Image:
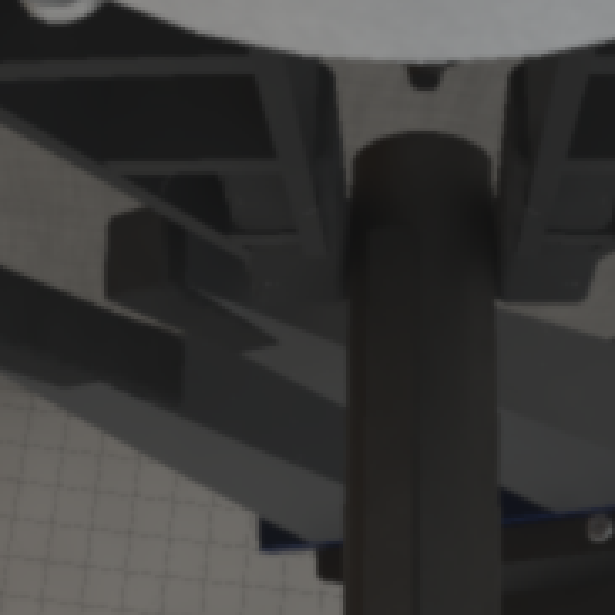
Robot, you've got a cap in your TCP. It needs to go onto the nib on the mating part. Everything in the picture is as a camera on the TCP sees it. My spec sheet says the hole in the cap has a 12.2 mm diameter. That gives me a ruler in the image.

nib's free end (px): (424, 81)
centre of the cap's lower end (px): (421, 164)
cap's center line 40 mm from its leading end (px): (421, 532)
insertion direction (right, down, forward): [0.04, -0.90, 0.44]
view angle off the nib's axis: 53°
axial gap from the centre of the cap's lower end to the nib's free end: 11.1 mm
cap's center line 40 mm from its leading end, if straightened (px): (405, 521)
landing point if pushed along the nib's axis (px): (425, 81)

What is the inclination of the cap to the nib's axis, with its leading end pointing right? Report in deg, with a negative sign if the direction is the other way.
-2

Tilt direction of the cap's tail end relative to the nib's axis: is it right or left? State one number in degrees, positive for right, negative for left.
2

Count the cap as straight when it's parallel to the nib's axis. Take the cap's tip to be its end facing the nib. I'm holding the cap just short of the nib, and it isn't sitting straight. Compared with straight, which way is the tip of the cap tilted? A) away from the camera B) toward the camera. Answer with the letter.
B

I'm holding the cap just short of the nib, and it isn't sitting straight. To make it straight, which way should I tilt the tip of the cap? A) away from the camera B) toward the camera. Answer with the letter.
A
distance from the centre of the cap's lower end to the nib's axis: 0.1 mm
